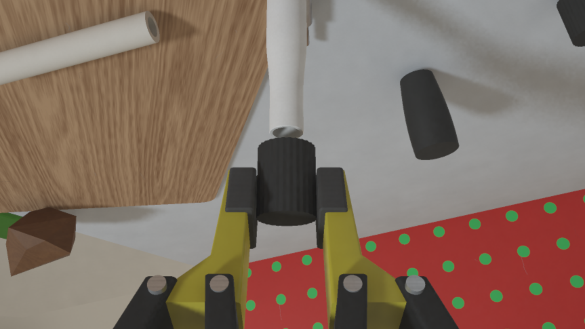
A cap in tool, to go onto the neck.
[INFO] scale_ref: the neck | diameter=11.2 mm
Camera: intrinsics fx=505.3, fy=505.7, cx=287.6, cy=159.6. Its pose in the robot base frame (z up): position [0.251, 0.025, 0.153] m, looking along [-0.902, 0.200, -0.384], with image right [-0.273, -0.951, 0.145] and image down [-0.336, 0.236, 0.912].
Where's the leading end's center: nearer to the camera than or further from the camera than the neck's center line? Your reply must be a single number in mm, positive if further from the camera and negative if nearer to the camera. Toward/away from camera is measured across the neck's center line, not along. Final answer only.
0.7
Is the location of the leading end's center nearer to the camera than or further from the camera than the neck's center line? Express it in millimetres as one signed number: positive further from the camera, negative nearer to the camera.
0.7
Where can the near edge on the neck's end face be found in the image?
(286, 125)
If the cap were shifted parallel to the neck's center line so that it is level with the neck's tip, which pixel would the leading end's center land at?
(286, 134)
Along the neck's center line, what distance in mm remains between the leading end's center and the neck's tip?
5.2 mm
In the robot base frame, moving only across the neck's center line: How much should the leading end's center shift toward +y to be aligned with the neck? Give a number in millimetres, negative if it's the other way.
-0.1
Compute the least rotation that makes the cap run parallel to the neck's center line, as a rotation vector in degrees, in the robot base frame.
[0, 0, 0]
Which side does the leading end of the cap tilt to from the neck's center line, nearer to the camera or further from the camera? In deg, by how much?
0.0 degrees
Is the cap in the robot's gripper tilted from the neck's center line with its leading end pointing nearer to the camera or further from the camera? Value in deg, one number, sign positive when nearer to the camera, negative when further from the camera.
0.0
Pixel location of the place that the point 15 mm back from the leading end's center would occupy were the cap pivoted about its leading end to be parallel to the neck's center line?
(286, 193)
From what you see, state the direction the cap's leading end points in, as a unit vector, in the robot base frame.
[-0.02, -0.15, -0.99]
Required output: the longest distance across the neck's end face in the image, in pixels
34
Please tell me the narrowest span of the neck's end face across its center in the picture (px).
14
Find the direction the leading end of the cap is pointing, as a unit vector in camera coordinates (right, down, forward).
[0.00, -0.93, 0.37]
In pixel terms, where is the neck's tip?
(286, 133)
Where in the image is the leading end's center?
(286, 148)
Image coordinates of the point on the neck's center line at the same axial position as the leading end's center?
(286, 147)
